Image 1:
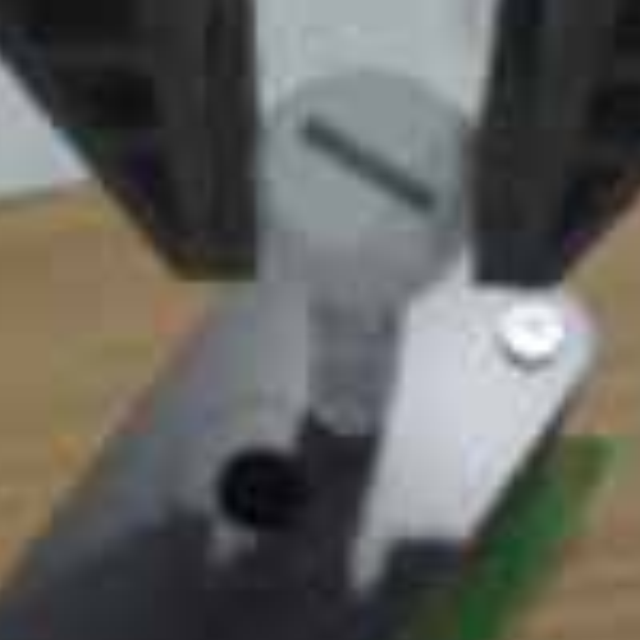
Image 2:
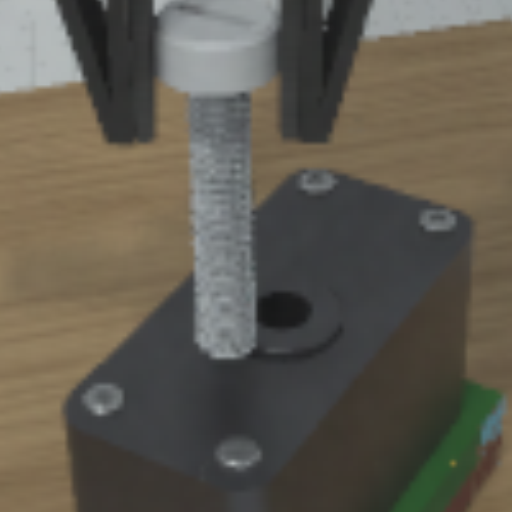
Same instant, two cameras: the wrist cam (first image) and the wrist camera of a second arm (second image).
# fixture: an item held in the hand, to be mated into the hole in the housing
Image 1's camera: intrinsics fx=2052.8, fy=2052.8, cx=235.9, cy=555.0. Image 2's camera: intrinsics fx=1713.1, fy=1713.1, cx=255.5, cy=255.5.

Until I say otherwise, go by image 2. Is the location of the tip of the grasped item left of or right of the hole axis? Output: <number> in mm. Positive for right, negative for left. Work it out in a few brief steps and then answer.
Tip at (227, 342), hole at (281, 310)
Gap along the axis ≈ 1.9 mm
Pushed straight in, it lands at (227, 353)
Its miss has a component of 55.4 px left
Scale that way ≈ 7.31 px/mm
Offset = 55.4 / 7.31 = 7.6 mm
Answer: -7.6
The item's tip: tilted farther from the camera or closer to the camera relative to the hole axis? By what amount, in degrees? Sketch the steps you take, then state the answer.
Tip at (227, 342)
30 mm back along its center line: (220, 148)
If it were straight, that would be at (219, 156)
The difference has a component of 7.6 px farther from the camera
At about 4.5 px/mm, that's 7.6 / 4.5 = 1.7 mm
Its back end leans asin(1.7 / 30) = 3° that way, so its tip points closer to the camera
Answer: 3 deg closer
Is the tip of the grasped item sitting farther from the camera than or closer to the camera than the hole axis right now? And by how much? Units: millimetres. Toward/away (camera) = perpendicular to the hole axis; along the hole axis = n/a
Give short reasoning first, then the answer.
Image 2: tip at (227, 342), hole at (281, 310)
Image 1: tip at (351, 392), hole at (261, 490)
Let g be the gap along the axis, d the offset away from image 2's camera, and s the offset to the right in image 2
s ≈ -7.6 mm
In image 2 it looks -4.1 mm out along the axis: 0.78 g + 0.63 d + 0.01 s = -4.1
In image 1 it looks 8.3 mm out along the axis: 0.32 g - 0.95 d + 0.08 s = 8.3
Solving: g = 1.9 mm, d = -8.7 mm
Answer: 8.7 mm closer
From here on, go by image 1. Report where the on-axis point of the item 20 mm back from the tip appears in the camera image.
(357, 314)
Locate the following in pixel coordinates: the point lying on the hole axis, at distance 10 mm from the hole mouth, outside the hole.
(259, 452)
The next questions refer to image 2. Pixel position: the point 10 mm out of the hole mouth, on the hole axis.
(281, 252)
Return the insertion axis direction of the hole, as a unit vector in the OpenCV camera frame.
[0.02, 0.80, 0.61]
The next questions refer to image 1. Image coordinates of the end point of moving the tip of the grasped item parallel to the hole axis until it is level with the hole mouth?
(350, 400)
